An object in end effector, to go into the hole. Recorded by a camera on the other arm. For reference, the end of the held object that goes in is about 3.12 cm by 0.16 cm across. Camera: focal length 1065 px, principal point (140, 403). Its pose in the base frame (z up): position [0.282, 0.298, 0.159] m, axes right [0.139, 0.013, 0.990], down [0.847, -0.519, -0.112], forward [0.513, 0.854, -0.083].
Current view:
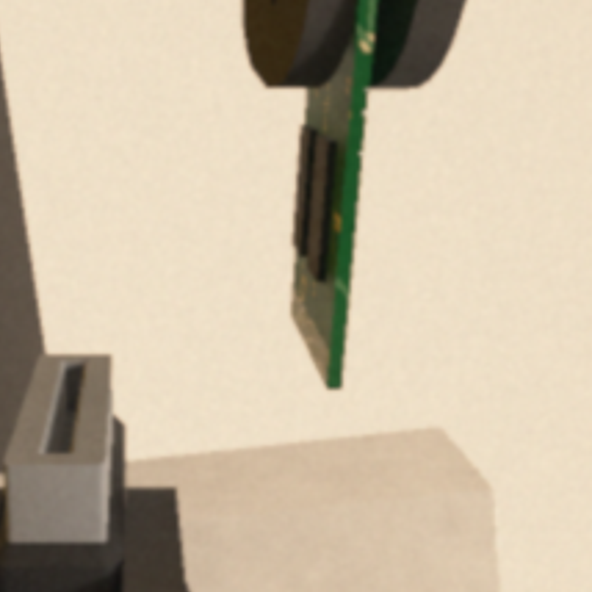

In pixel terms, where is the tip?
(312, 349)
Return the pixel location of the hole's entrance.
(67, 399)
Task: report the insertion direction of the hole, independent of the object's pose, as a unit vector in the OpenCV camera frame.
[0.00, 0.96, 0.28]
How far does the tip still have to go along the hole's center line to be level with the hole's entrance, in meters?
0.0008 m
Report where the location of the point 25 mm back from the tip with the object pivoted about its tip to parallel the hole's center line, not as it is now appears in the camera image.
(323, 125)
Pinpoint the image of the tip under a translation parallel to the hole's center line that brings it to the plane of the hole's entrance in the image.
(312, 355)
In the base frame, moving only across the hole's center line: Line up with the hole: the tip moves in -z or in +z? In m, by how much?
-z, 0.0261 m
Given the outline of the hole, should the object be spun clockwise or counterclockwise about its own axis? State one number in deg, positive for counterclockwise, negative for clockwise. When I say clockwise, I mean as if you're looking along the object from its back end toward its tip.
1
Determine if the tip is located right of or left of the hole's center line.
Right
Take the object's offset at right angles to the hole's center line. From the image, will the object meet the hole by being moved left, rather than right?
Yes
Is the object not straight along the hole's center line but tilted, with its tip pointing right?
No
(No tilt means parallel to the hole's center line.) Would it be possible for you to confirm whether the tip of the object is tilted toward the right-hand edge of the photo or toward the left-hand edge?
It is tilted toward the left-hand edge.
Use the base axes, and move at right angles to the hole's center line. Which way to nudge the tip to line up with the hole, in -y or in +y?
-y
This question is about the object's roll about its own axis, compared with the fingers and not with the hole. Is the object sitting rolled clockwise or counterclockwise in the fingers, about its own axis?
Clockwise
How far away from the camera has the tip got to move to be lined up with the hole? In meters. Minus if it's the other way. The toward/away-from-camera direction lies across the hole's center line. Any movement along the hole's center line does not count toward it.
-0.0196
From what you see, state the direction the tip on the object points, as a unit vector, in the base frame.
[0.96, -0.22, -0.16]
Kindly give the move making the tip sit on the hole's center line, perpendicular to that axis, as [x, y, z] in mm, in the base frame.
[-8.3, -17.9, -26.1]
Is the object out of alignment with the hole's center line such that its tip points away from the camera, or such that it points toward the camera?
Away
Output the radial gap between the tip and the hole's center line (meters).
0.0327 m
